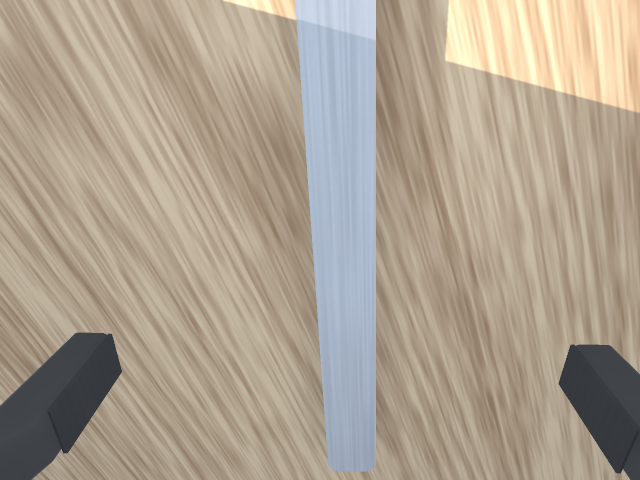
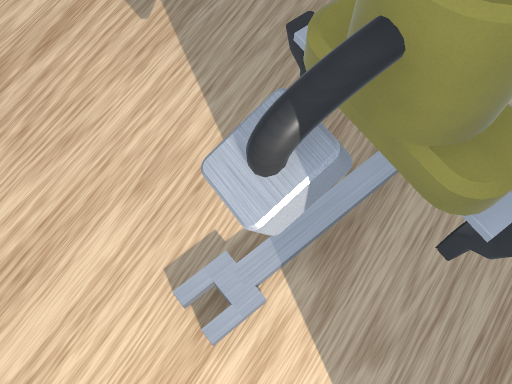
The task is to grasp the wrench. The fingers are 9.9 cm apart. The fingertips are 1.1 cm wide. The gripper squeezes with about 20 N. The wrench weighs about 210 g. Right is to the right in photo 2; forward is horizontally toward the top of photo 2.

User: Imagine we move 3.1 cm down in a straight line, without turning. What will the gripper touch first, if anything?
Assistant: The table
